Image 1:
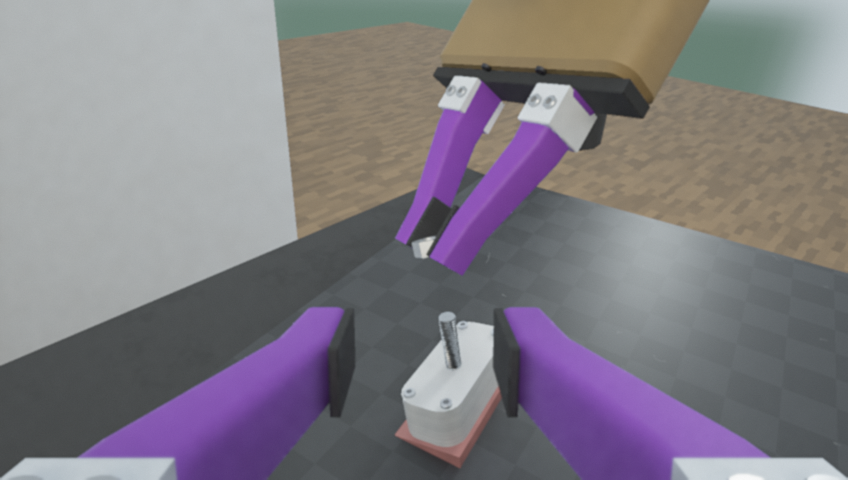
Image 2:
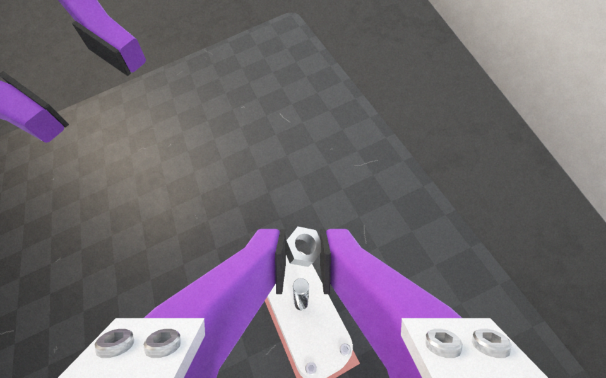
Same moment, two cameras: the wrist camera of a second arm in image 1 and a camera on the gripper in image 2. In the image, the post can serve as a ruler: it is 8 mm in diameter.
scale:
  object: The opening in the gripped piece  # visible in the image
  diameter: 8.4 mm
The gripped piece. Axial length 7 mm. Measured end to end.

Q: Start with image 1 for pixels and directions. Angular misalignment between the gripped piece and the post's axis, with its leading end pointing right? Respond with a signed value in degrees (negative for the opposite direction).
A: +4

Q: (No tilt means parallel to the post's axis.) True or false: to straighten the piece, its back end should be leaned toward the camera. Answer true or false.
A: true

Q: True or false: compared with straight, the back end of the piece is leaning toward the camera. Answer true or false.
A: false

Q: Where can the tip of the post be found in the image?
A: x=446, y=316

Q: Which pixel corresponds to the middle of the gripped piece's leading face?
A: x=431, y=254

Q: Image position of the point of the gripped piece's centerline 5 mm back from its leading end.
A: x=429, y=243

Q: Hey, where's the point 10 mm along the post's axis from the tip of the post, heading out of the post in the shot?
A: x=444, y=298

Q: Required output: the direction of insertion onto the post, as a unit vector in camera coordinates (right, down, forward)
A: [0.14, 0.89, 0.43]

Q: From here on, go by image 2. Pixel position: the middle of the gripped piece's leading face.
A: x=300, y=249

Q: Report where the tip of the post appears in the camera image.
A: x=300, y=285

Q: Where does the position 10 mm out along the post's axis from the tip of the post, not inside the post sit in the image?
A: x=300, y=278

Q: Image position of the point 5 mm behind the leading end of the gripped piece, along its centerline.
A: x=304, y=245

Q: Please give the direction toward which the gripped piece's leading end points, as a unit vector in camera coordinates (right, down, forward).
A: [-0.30, 0.46, 0.83]

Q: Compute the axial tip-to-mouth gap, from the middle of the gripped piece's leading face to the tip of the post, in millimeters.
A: 33.8 mm

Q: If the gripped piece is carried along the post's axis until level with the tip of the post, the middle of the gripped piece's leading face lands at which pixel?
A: x=300, y=279

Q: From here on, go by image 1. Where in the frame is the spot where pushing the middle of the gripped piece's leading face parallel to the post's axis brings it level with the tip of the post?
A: x=441, y=319
